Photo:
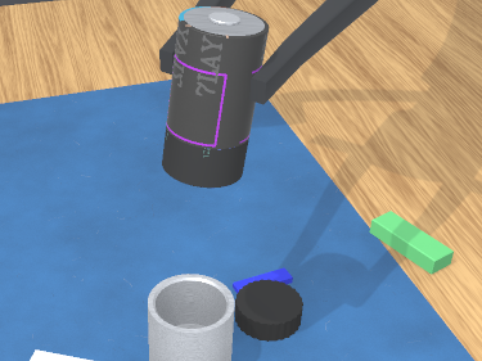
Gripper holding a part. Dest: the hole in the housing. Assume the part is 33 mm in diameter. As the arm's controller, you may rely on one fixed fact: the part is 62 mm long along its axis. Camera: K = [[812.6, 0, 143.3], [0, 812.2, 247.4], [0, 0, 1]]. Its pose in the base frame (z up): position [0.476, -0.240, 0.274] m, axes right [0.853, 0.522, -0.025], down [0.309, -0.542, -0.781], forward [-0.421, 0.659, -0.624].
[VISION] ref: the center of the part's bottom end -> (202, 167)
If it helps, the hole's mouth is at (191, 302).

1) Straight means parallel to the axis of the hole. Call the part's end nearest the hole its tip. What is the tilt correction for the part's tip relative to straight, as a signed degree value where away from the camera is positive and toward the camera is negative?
+4°
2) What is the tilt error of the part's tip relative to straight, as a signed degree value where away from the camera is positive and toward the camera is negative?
-4°
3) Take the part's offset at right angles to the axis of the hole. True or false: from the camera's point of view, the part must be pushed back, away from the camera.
True
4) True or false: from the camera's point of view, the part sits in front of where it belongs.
True
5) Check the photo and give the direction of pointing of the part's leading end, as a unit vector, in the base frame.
[-0.06, -0.12, -0.99]
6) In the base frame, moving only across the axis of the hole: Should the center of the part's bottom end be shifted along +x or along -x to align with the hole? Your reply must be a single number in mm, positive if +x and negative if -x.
-5
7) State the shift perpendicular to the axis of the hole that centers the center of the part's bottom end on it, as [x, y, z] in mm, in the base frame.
[-5.2, 1.8, 0.0]
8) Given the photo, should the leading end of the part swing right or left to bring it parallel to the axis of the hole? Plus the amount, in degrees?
6° right
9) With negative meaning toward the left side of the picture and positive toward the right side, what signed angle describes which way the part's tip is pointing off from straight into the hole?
-6°
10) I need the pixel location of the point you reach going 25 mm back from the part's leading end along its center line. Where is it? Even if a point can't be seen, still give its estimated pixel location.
(210, 111)
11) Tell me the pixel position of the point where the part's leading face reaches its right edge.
(242, 172)
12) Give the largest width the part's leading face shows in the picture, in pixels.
81
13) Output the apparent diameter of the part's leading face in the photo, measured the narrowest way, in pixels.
39
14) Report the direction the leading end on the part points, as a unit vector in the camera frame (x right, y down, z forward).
[-0.09, 0.82, 0.56]
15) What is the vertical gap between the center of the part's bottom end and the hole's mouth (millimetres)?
77
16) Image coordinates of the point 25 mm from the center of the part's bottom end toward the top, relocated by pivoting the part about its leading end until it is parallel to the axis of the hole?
(203, 113)
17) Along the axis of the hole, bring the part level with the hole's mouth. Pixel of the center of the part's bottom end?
(198, 308)
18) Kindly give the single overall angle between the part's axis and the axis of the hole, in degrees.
8
